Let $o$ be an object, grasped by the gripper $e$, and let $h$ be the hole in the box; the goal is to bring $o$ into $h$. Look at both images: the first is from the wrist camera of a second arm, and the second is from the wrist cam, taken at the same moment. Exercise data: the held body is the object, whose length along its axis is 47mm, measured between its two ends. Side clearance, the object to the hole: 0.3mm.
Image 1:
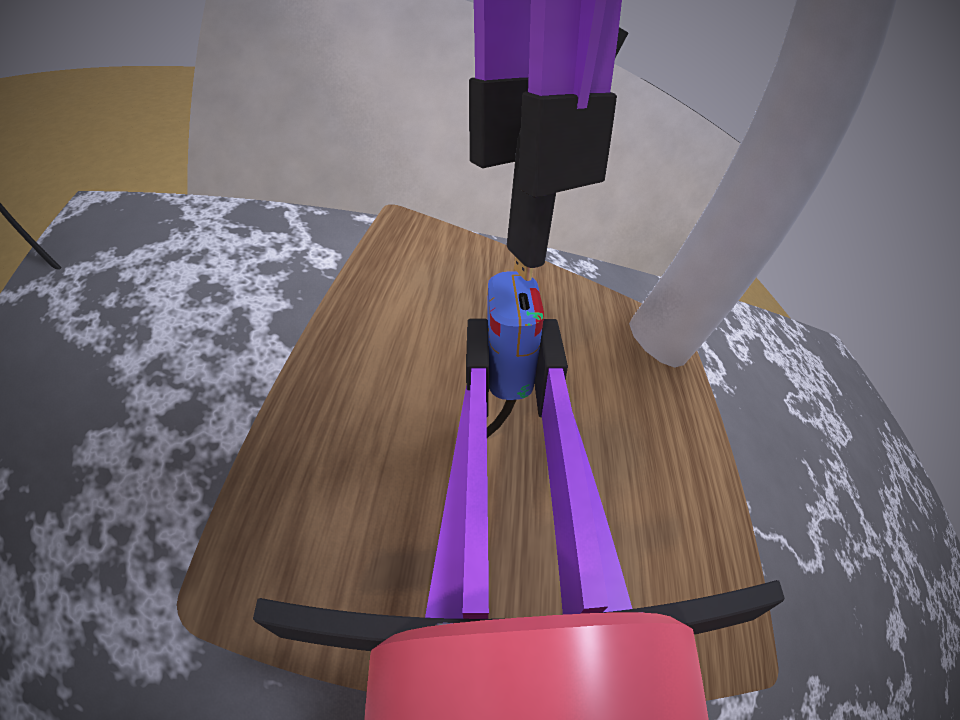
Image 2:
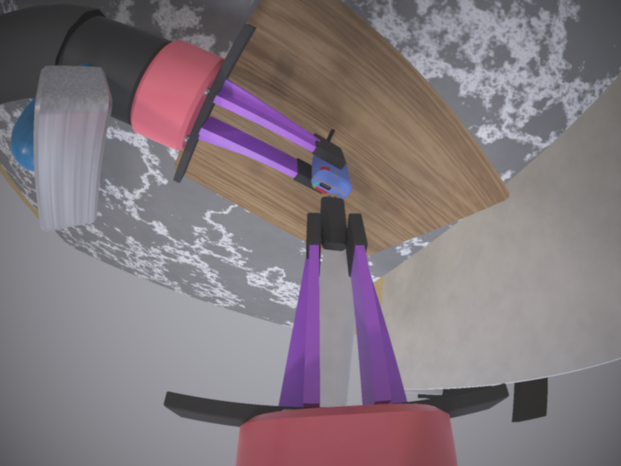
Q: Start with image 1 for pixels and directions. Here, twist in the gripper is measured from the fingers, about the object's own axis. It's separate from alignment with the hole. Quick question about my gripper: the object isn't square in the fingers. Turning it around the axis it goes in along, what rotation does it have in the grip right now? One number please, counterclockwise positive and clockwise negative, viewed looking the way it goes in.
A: -6°
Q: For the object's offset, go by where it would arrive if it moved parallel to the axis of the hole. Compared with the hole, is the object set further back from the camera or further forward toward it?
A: Further back
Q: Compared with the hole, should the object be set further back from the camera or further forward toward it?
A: Further forward
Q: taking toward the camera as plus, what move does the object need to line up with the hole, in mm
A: +4.8 mm
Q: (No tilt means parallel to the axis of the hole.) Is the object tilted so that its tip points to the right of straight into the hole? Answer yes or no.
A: no
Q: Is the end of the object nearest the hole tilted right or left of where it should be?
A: left
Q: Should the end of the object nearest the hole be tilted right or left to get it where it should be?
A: right
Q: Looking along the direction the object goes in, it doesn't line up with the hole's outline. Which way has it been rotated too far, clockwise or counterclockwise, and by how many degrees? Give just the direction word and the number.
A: counterclockwise 24
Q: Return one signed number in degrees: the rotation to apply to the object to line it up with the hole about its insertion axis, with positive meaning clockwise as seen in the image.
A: 24
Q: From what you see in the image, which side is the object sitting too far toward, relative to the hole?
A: The left
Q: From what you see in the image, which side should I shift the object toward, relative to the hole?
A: The right
